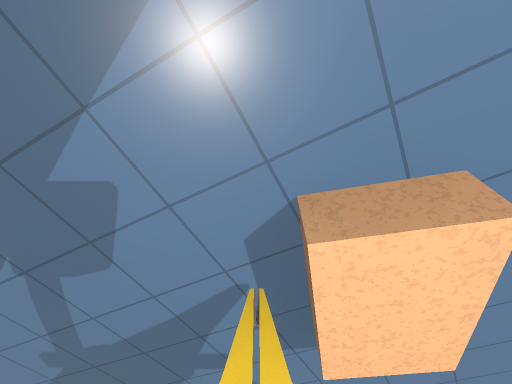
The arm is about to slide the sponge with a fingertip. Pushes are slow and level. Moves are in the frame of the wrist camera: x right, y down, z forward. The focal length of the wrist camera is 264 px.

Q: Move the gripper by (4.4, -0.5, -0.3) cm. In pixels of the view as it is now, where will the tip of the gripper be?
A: (345, 283)

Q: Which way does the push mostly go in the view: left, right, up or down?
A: right

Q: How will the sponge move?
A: It slides along with almost no turn.

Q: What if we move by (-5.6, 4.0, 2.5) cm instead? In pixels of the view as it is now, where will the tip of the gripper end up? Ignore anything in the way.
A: (163, 340)

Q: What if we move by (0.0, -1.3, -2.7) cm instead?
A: (256, 283)

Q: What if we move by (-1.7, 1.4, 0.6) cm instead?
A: (224, 311)
